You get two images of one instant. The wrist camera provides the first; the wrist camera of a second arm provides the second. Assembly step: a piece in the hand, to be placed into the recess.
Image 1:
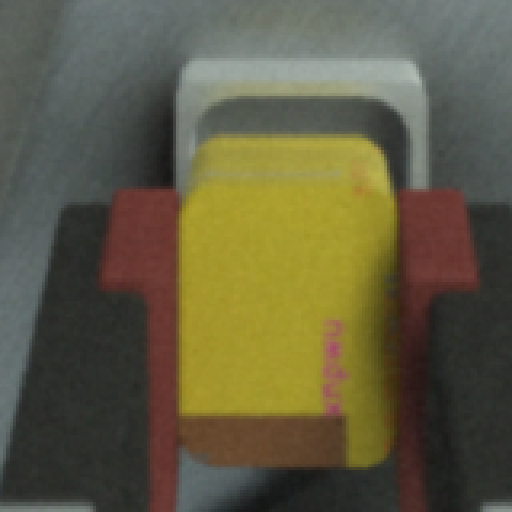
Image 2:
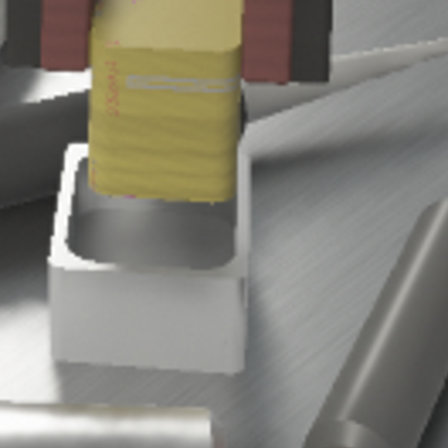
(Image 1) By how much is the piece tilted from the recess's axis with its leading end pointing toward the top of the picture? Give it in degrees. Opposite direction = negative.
0.5
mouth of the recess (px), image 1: (301, 235)
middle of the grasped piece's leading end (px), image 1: (288, 263)
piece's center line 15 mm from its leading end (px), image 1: (288, 307)
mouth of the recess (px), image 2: (153, 207)
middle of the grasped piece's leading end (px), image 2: (165, 150)
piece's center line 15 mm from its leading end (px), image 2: (167, 46)
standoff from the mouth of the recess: 8 mm
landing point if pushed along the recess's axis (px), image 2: (163, 205)
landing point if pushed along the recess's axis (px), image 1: (287, 243)

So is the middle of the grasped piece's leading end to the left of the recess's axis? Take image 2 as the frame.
no
